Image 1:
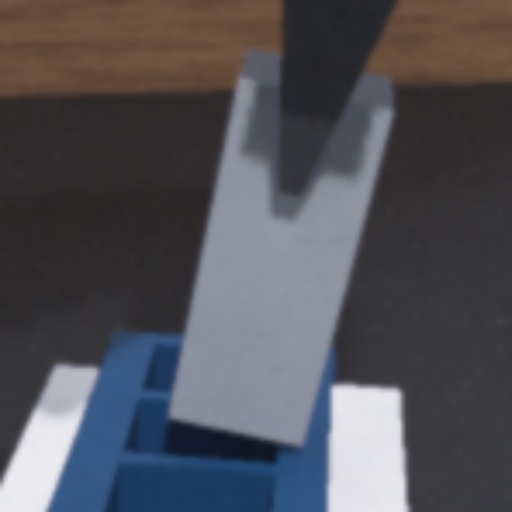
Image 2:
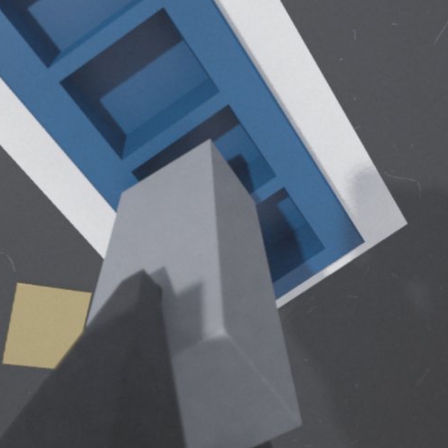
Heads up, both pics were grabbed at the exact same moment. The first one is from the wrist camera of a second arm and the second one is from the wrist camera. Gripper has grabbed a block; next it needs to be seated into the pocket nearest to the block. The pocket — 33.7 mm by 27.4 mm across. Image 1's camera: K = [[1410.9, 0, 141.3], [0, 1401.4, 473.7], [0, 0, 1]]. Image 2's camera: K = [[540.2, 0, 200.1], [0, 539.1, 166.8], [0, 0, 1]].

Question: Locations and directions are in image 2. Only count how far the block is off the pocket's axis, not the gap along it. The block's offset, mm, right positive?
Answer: -7.0 mm
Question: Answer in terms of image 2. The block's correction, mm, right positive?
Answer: 7.0 mm
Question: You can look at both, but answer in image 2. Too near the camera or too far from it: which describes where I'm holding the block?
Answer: Too far from it.
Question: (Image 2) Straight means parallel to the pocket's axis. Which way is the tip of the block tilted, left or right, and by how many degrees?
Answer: Right, 9 degrees
